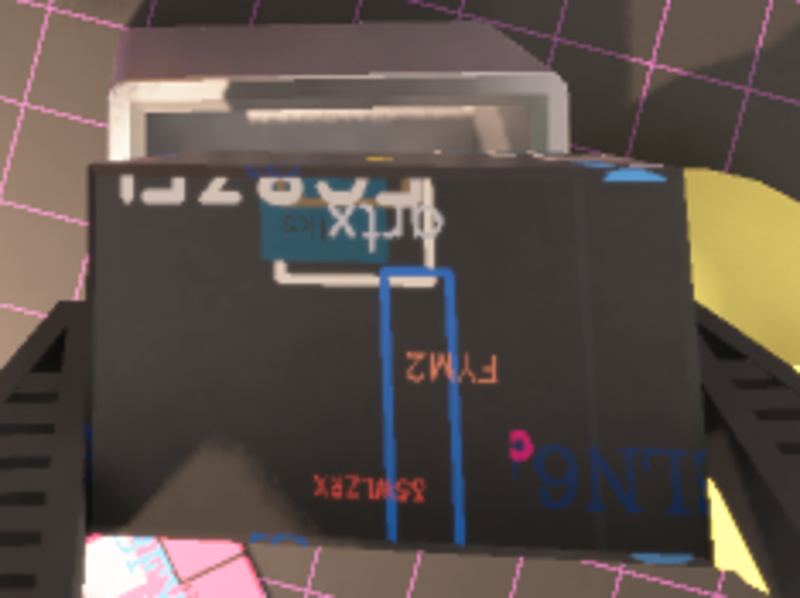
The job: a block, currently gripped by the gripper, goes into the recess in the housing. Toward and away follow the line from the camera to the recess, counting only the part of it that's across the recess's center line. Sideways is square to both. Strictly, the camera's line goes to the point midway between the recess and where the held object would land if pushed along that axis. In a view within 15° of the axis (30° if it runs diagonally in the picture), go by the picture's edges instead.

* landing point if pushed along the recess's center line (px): (379, 237)

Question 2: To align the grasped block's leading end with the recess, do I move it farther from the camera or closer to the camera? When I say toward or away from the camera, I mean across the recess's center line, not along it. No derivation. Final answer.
closer

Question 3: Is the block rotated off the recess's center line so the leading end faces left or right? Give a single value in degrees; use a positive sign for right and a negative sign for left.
4.0
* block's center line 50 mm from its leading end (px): (385, 332)
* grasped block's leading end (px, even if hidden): (396, 273)
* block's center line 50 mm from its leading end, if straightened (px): (492, 477)
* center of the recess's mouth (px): (341, 231)

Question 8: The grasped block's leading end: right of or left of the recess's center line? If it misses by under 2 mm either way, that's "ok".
right
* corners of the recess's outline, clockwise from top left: (144, 116), (532, 109), (537, 347), (149, 354)

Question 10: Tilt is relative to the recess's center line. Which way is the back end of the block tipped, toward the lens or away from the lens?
Toward the lens

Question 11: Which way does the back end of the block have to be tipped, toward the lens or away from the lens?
Away from the lens
